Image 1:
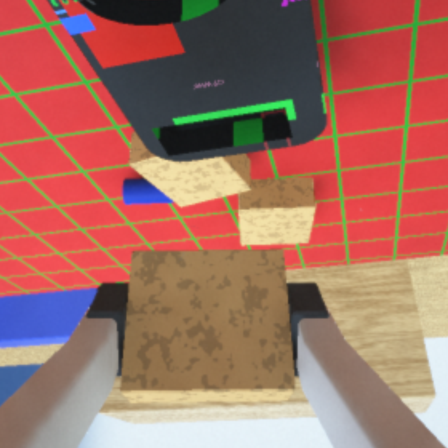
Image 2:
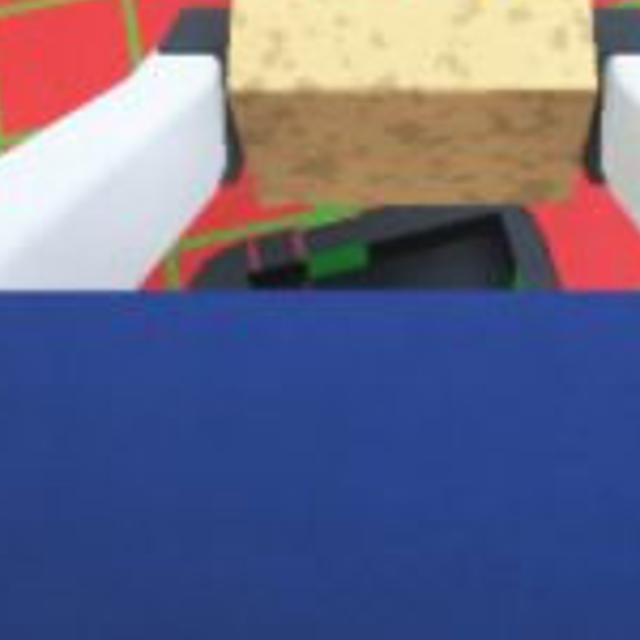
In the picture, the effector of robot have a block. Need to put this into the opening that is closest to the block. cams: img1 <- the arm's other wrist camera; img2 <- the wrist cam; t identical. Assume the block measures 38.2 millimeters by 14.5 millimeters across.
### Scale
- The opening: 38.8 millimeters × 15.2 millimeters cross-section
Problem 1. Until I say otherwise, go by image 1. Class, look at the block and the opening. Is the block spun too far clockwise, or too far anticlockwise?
clockwise
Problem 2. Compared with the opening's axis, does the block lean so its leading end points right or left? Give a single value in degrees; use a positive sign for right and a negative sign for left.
0
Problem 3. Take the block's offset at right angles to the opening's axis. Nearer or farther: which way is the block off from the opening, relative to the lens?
Farther
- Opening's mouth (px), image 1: (223, 133)
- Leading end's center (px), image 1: (208, 260)
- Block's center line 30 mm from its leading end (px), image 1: (208, 383)
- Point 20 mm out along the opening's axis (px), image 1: (224, 193)
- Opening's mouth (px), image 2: (387, 289)
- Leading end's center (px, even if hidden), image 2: (414, 152)
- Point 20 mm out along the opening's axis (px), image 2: (383, 242)
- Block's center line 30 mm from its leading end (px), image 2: (411, 40)
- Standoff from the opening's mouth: 36.6 mm
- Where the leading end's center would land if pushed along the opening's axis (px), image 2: (416, 250)
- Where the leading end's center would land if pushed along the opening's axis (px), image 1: (208, 144)
